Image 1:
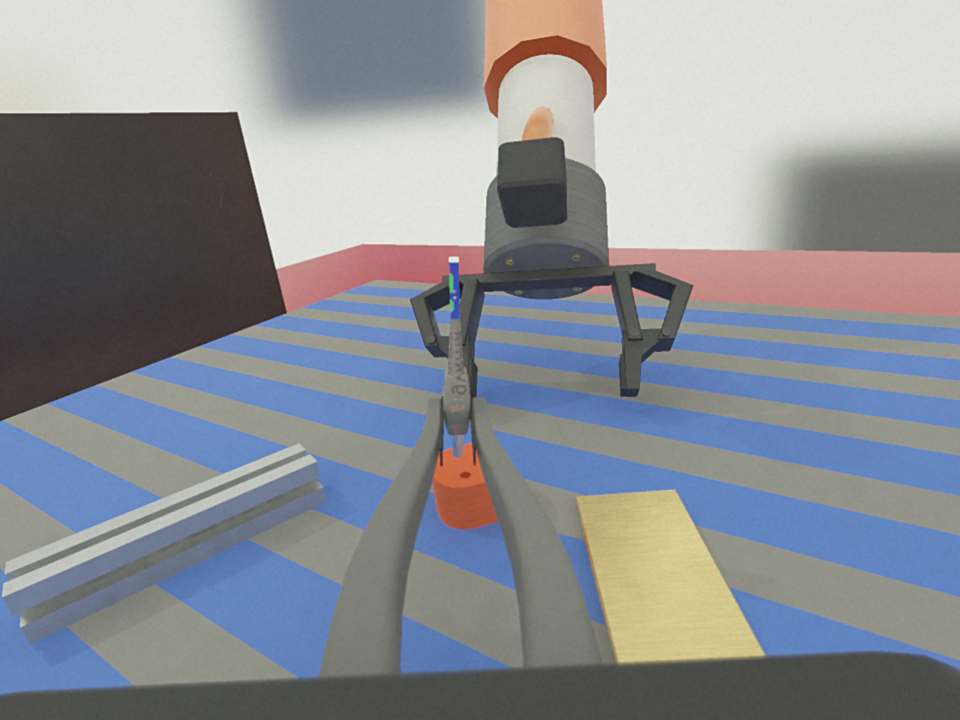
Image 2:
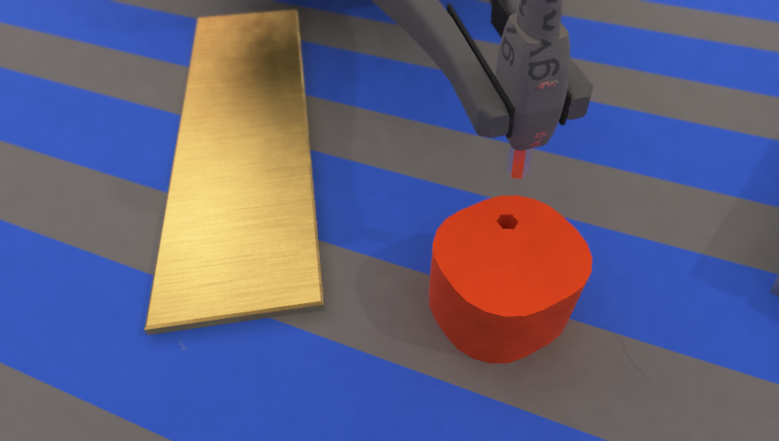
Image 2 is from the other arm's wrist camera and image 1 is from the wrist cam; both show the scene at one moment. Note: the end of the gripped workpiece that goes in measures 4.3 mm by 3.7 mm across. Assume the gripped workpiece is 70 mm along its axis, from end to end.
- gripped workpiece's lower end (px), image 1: (457, 455)
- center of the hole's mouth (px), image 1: (465, 474)
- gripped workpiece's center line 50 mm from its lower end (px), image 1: (455, 322)
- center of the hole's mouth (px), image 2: (507, 221)
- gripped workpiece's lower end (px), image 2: (517, 172)
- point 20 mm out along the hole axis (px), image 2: (524, 150)
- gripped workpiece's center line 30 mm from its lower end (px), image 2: (535, 39)
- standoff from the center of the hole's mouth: 11.0 mm
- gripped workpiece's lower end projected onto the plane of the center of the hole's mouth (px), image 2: (508, 208)
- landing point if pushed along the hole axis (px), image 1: (461, 480)
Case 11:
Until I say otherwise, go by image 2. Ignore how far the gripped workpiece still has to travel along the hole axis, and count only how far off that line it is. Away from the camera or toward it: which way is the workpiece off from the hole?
away
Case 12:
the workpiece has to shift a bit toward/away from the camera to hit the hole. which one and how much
toward, 3.7 mm
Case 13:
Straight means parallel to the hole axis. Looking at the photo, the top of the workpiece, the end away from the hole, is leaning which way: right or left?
left
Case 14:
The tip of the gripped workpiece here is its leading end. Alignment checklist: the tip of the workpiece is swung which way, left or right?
right
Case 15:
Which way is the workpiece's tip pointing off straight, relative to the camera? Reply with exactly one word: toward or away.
away
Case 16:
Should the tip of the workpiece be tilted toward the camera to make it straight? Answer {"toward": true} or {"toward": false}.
{"toward": true}
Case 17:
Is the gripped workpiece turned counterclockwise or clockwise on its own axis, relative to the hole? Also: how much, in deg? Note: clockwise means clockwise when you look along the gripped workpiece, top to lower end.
clockwise, 15°
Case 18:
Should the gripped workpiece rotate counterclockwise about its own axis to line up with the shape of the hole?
yes
